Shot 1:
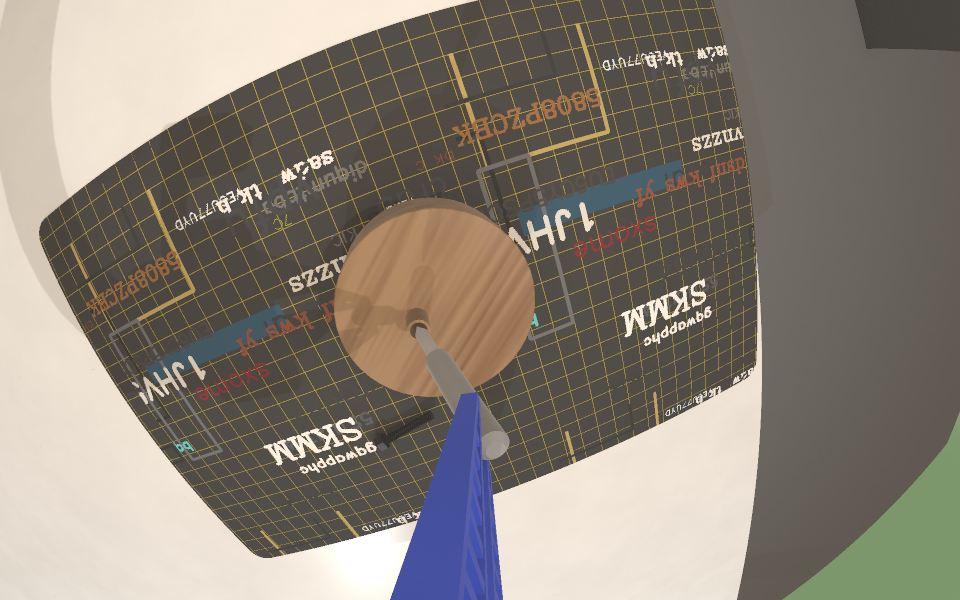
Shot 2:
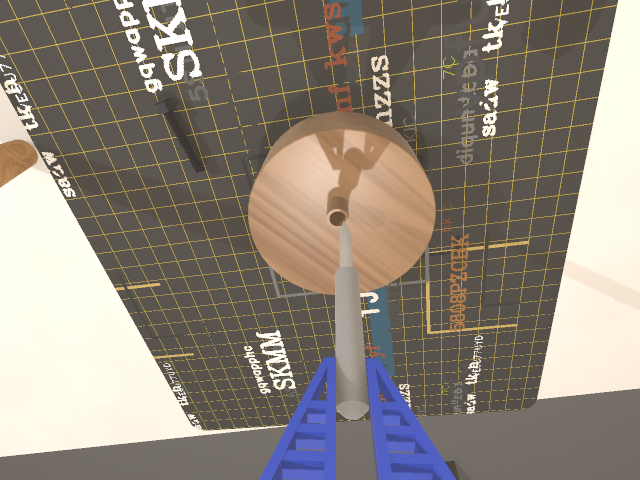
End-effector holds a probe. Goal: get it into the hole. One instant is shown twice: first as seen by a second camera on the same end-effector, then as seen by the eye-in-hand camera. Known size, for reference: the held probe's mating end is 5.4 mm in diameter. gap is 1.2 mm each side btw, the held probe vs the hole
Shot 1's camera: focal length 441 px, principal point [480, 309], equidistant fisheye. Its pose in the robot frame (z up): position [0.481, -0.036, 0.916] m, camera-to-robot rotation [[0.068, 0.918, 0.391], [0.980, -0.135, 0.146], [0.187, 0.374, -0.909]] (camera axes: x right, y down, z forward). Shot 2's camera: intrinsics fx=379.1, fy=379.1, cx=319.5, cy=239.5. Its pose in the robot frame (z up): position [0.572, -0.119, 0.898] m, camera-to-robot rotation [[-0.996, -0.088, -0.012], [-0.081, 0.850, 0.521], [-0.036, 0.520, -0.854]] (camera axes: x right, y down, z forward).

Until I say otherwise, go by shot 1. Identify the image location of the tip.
[417, 327]
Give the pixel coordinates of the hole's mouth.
[418, 330]
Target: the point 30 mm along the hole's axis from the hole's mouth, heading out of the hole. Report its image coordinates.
[423, 364]
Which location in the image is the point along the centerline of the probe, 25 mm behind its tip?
[432, 350]
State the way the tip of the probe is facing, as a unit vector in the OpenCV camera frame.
[-0.35, -0.32, 0.88]
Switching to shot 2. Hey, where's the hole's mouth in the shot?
[337, 218]
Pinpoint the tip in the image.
[344, 221]
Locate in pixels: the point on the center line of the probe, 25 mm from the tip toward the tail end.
[345, 259]
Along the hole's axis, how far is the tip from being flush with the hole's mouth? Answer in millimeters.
2.8 mm
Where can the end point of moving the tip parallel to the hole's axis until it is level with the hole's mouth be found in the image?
[344, 218]
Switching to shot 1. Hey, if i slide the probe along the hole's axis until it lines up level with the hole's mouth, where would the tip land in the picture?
[417, 324]
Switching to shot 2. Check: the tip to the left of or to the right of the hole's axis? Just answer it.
Right
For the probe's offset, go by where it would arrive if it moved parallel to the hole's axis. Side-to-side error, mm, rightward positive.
3.0 mm
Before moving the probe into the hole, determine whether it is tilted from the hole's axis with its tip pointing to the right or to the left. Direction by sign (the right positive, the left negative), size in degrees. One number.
0
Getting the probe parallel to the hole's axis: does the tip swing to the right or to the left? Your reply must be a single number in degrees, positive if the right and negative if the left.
0
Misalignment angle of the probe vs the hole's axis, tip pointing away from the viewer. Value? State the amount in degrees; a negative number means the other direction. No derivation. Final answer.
-10
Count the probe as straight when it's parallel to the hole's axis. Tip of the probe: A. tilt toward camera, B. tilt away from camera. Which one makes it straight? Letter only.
B
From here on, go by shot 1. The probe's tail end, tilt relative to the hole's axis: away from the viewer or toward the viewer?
Toward
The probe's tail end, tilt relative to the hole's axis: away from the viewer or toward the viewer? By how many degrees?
Toward, 2°
